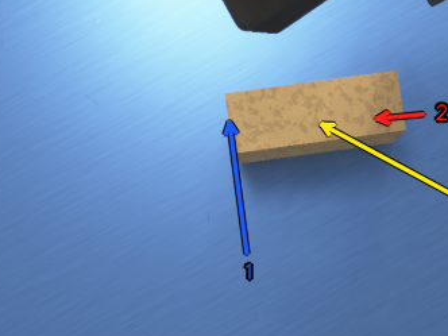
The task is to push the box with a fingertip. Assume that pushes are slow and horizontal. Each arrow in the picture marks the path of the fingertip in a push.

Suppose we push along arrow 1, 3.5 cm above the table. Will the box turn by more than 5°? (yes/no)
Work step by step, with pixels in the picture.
The push goes from (246, 253) to (229, 122).
In the picture, it goes mostly up.
The center of mass is at (313, 119). Projected to the push's height, it's at (314, 114).
The push's line passes left of the center of mass.
Pushing up, left of the center of mass, turns it clockwise.
Answer: yes
